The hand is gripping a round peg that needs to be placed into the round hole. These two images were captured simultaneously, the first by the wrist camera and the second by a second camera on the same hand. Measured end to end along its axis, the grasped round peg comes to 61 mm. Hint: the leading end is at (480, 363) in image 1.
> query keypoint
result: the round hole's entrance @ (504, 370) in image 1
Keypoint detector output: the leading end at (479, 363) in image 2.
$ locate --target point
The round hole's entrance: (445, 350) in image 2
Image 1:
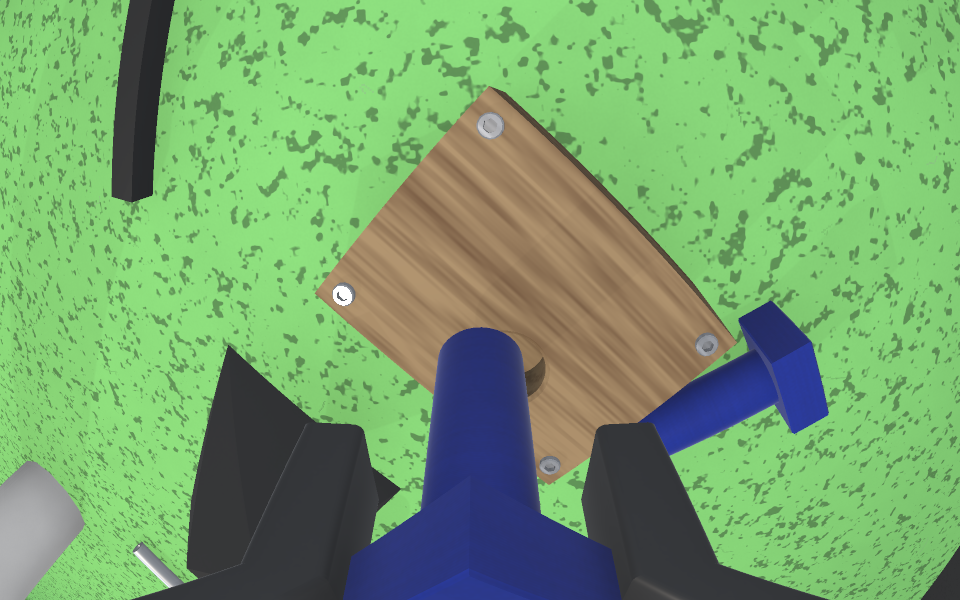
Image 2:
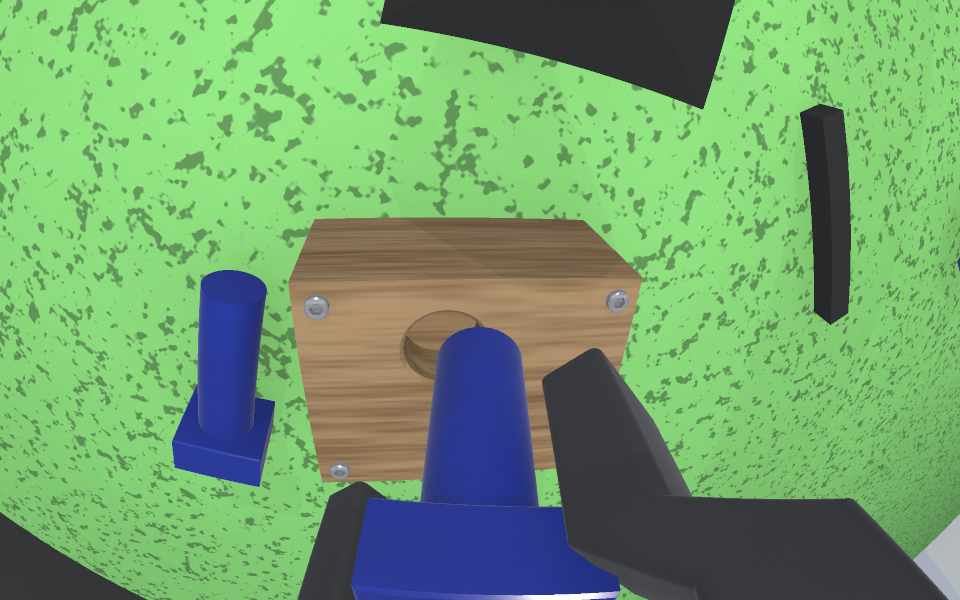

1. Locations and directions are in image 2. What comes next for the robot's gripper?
Swing the round peg's tail end 9° right, pivoting on its leading end. Move the round peg 6.5 mm left and 1.7 mm towards the camera. Then push it straight in.
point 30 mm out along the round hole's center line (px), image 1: (490, 457)
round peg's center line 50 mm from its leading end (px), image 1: (480, 573)
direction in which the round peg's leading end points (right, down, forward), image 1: [0.00, -0.48, 0.88]
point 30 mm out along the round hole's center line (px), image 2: (464, 447)
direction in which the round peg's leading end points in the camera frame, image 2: [0.00, -0.48, 0.88]
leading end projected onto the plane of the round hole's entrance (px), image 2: (475, 349)
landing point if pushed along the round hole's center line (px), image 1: (483, 351)
